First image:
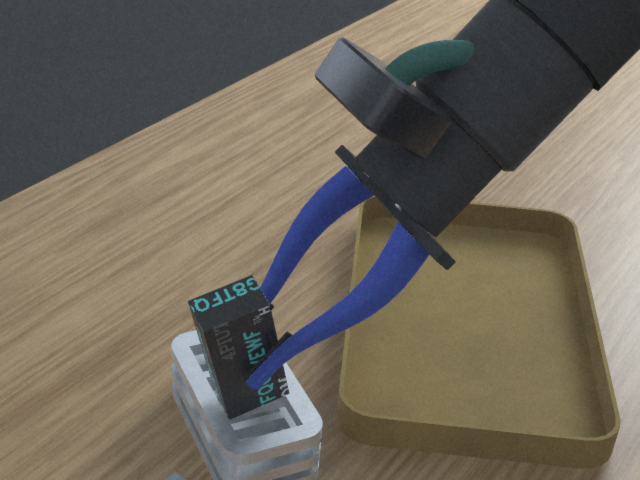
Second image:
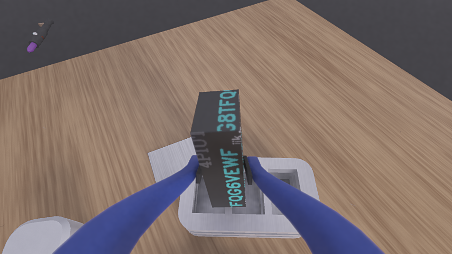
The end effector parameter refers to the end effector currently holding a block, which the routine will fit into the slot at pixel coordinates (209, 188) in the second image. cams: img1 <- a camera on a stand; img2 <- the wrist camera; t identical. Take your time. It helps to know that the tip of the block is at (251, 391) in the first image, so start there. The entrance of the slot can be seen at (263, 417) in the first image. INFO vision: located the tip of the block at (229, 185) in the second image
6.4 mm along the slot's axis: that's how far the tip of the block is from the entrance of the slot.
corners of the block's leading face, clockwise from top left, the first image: (214, 389), (273, 364), (289, 394), (229, 420)
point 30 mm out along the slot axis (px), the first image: (265, 373)
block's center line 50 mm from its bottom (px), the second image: (221, 137)
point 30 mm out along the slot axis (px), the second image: (207, 174)
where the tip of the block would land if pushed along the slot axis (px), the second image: (229, 187)
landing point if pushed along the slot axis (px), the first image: (251, 400)
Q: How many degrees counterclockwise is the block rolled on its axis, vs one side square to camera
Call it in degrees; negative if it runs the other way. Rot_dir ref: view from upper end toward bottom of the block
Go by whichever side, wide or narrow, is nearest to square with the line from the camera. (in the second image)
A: -8.9
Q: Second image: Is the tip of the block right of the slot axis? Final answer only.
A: yes
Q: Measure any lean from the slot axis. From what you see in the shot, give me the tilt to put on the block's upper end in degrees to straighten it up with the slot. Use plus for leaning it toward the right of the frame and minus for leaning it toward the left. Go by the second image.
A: 5.9°
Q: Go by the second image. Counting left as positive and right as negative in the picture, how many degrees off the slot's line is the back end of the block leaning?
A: 5.9°
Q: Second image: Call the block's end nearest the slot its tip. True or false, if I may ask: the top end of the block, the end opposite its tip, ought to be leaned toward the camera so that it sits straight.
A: True
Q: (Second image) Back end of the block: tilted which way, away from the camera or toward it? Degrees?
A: Away from the camera, 14.4°
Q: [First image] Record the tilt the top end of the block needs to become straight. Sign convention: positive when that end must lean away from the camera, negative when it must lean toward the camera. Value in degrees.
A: 11.9°
